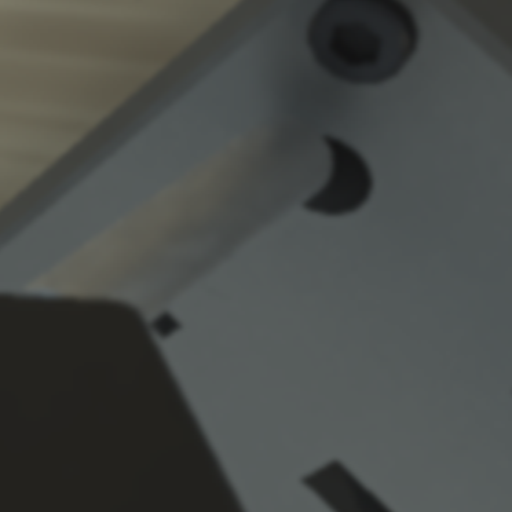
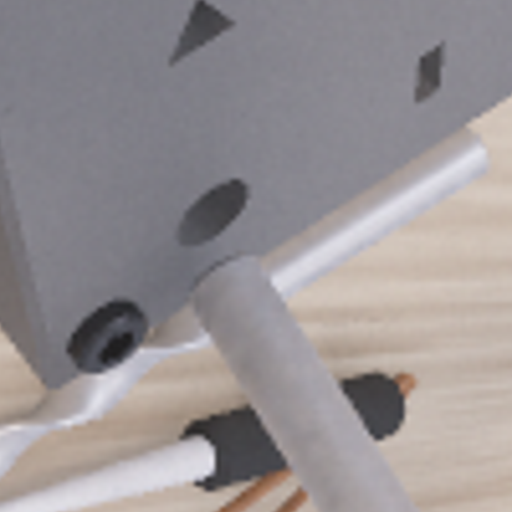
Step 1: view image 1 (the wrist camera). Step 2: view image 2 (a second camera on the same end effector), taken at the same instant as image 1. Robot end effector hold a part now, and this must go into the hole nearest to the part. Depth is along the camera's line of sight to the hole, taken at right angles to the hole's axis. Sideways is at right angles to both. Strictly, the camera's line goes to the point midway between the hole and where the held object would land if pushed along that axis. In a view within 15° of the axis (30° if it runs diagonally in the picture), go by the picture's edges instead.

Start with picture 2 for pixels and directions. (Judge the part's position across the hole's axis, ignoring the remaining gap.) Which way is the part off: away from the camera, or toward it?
away
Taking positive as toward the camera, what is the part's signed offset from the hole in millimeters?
-2 mm
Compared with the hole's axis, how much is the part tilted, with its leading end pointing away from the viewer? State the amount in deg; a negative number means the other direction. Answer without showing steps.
-6
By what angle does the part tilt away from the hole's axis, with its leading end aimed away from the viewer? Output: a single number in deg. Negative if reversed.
-6
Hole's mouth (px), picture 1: [323, 175]
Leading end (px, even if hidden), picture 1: [290, 154]
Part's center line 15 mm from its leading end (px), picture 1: [190, 229]
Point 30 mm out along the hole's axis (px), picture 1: [141, 403]
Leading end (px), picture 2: [218, 274]
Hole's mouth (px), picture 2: [212, 214]
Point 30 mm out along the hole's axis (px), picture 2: [454, 496]
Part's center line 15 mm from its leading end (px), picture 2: [317, 430]
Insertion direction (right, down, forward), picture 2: [-0.53, -0.76, 0.37]
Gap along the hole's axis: 3 mm
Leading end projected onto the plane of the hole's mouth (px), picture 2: [195, 247]
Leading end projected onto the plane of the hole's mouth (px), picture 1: [308, 132]
